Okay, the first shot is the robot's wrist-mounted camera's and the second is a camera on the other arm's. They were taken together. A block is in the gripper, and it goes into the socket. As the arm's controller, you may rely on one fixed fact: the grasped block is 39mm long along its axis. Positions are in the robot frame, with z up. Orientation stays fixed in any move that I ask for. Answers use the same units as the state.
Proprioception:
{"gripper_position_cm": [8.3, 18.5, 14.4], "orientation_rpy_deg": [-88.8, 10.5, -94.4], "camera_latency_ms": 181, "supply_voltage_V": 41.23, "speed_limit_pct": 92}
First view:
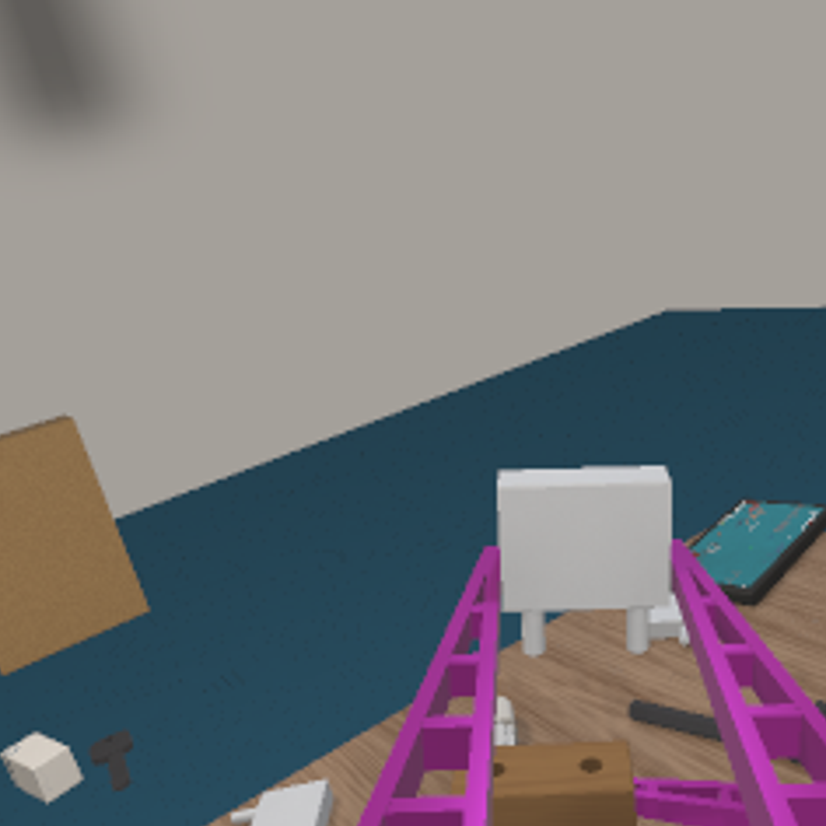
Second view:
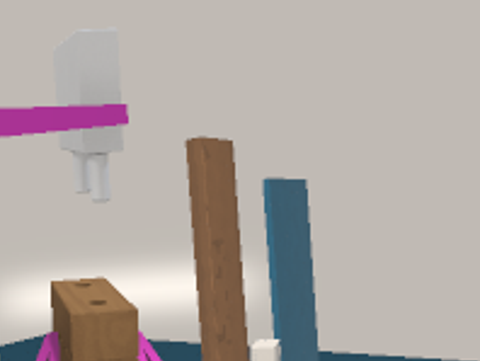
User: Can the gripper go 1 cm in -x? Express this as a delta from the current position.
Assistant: [-1.0, 0.0, 0.0]
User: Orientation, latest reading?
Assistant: [-88.8, 10.5, -94.4]
